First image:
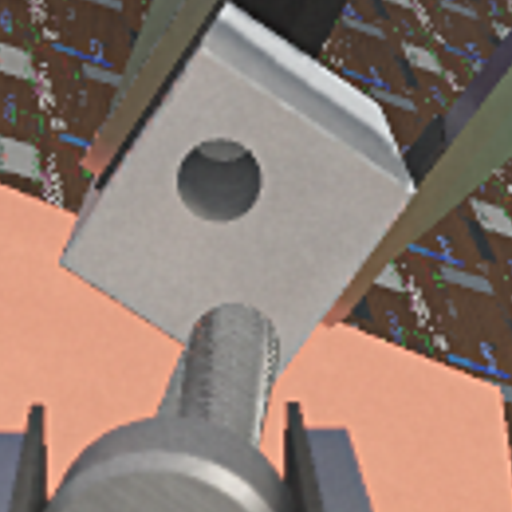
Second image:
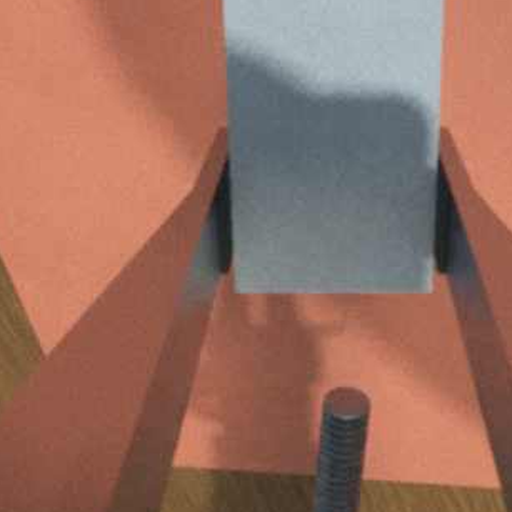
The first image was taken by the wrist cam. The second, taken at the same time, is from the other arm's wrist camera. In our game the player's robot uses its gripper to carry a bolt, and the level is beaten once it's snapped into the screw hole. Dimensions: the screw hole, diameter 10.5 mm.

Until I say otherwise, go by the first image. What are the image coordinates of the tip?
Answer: (234, 346)
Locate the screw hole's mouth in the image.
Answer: (219, 181)
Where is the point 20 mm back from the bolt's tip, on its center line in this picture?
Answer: (217, 399)
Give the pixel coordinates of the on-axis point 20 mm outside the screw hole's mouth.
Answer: (216, 217)
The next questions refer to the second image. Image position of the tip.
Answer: (347, 400)
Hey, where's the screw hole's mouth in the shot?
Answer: (305, 261)
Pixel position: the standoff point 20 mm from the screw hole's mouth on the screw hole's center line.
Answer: (306, 358)
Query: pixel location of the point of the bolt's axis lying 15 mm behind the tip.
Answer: (340, 461)
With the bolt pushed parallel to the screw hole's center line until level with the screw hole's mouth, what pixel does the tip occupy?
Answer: (348, 243)
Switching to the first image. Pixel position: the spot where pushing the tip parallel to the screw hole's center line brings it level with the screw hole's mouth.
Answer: (236, 264)
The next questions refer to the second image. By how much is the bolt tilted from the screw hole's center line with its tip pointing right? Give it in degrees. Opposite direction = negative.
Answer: 4.9
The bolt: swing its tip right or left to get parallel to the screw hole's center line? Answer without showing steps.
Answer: left
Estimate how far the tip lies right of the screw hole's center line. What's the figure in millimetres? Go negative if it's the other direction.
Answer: 8
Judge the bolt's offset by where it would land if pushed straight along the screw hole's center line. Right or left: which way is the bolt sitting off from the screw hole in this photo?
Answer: right
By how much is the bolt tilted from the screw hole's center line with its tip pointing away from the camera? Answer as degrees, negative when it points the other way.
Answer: -0.2
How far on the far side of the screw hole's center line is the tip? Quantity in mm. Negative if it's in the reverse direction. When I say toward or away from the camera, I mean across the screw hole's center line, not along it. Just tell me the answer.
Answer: 8
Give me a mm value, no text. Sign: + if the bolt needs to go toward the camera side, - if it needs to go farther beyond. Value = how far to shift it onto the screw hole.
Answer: 8
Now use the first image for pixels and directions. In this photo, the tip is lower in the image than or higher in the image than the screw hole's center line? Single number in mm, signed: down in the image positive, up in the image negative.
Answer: 11
